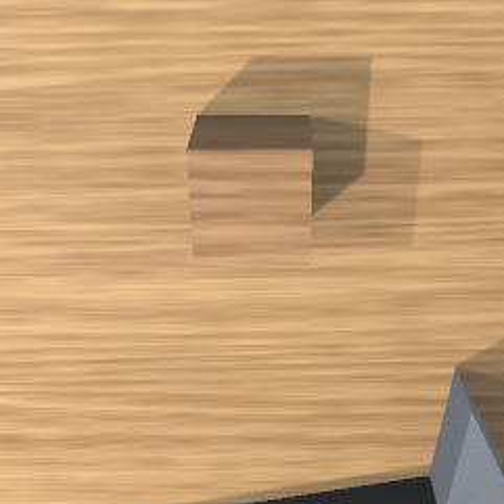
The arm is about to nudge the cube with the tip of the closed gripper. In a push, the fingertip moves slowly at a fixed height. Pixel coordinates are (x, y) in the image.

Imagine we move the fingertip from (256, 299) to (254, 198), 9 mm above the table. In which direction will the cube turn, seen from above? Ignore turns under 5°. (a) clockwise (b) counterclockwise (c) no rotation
c
